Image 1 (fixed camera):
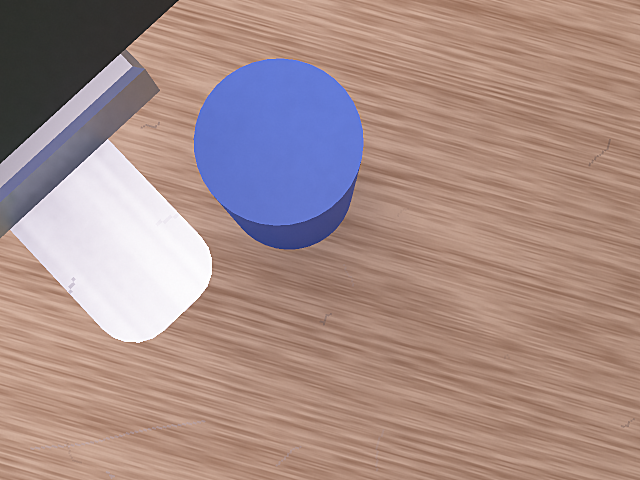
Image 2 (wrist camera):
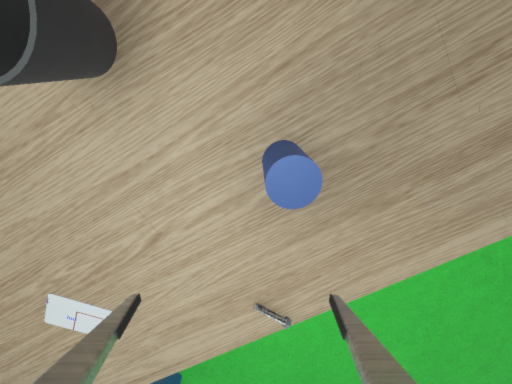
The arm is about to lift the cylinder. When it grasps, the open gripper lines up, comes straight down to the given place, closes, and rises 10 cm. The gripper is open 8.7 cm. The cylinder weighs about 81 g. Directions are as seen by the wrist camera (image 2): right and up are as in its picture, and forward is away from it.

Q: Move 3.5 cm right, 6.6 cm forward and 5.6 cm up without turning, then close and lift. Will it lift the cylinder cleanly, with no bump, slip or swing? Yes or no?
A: Yes

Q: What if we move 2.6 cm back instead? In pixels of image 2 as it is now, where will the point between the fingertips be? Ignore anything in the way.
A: [229, 330]

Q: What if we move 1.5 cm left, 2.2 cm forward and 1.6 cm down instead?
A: [211, 307]

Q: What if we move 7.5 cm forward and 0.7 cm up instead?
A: [243, 245]

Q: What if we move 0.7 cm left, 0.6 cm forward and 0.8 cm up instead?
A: [221, 275]

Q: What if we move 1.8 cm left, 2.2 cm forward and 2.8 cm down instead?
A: [206, 329]

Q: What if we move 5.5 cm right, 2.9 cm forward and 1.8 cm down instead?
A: [333, 306]

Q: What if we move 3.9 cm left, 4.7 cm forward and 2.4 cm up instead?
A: [183, 228]

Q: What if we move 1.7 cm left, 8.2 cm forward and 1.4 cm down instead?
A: [223, 268]
